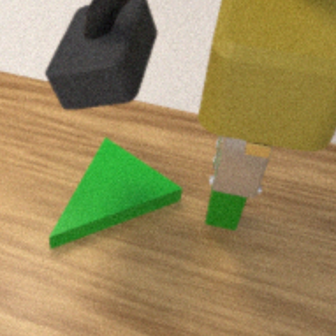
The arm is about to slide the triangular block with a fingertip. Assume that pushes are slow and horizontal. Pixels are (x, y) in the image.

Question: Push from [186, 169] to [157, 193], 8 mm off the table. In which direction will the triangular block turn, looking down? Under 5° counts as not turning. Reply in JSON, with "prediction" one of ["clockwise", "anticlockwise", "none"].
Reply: {"prediction": "clockwise"}
